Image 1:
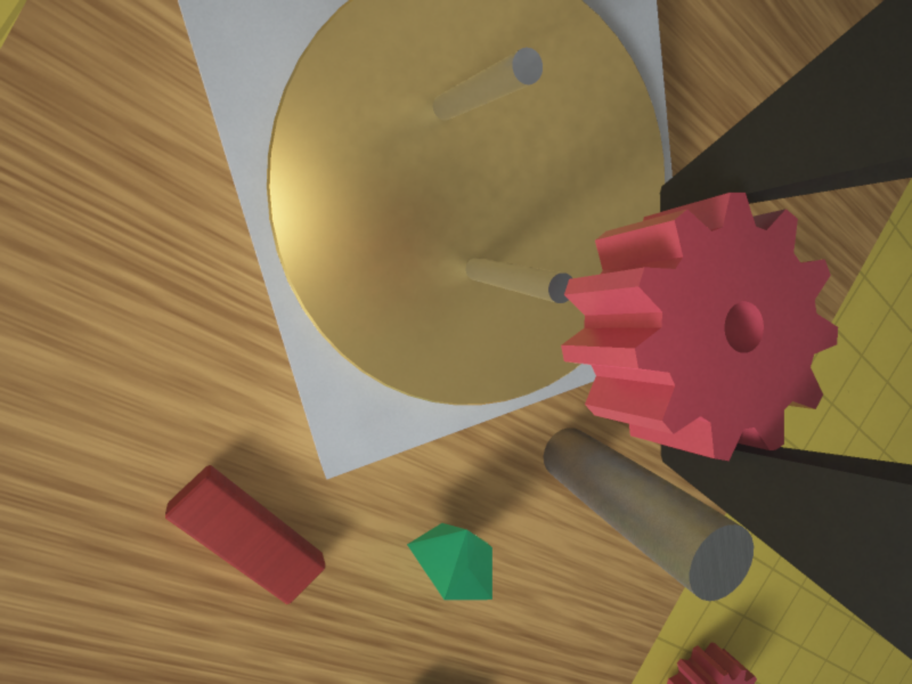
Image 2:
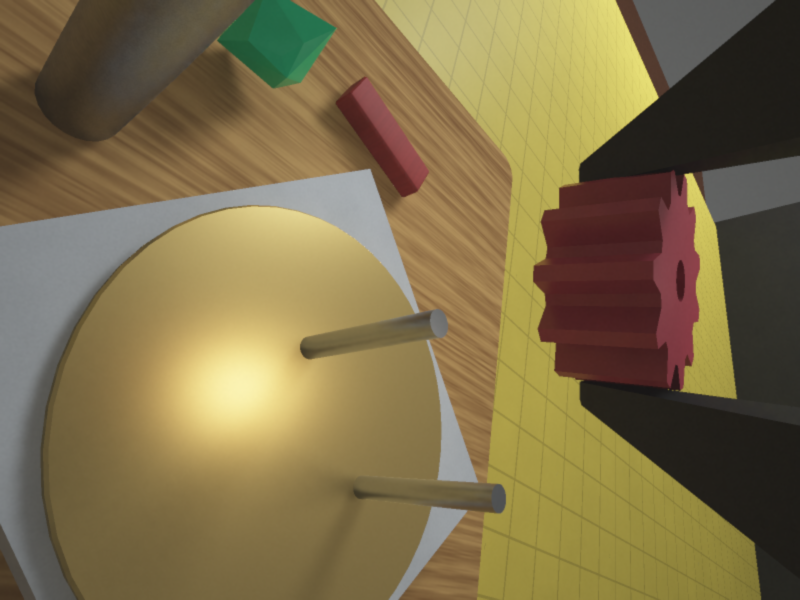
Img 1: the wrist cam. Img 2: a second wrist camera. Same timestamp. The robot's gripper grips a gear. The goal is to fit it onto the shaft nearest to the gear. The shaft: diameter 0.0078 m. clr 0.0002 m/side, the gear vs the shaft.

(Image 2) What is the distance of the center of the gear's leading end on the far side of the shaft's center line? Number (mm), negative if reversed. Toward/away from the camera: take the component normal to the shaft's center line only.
1.5
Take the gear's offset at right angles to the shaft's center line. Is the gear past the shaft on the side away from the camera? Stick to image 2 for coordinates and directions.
Yes
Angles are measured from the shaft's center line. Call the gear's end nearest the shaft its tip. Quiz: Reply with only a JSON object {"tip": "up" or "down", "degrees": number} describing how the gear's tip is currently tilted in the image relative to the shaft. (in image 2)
{"tip": "up", "degrees": 11}
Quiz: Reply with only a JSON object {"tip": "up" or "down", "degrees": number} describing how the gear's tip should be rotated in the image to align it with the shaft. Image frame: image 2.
{"tip": "down", "degrees": 11}
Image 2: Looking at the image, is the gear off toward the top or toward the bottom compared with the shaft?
It's off toward the top of the image.
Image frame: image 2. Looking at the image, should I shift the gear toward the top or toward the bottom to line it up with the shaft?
Shift it toward the bottom of the image.
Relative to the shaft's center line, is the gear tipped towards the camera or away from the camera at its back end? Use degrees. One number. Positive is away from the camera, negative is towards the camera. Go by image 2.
0
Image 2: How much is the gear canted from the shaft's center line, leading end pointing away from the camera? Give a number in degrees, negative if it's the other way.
0
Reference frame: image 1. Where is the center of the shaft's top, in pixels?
(561, 288)
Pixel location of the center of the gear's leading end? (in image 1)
(656, 327)
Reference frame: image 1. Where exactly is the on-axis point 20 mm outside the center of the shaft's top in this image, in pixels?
(609, 298)
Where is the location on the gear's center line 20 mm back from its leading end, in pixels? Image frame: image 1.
(740, 327)
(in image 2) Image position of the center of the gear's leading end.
(575, 282)
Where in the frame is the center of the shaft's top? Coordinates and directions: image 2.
(439, 323)
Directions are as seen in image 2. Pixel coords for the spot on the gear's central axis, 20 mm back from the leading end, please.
(676, 281)
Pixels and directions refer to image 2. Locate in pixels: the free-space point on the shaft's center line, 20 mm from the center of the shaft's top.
(505, 310)
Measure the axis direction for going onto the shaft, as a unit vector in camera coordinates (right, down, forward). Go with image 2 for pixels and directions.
[-0.75, 0.18, 0.64]
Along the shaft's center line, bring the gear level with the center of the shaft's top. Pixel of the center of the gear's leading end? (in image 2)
(440, 310)
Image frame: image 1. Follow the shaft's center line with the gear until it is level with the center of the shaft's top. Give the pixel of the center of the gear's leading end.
(556, 301)
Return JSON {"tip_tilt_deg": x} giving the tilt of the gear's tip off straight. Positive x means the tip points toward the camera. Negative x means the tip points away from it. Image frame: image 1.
{"tip_tilt_deg": -3}
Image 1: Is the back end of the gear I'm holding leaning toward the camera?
Yes.
